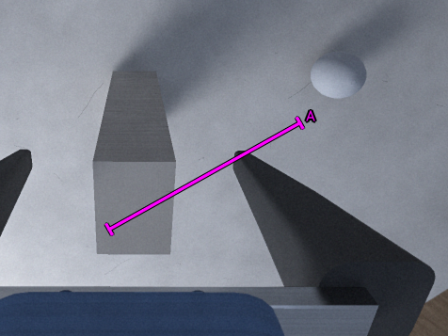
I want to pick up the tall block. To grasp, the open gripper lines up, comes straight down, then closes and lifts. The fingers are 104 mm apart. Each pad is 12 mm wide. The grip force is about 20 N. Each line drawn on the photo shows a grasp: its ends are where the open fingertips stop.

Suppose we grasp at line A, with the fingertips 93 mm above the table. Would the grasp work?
No.
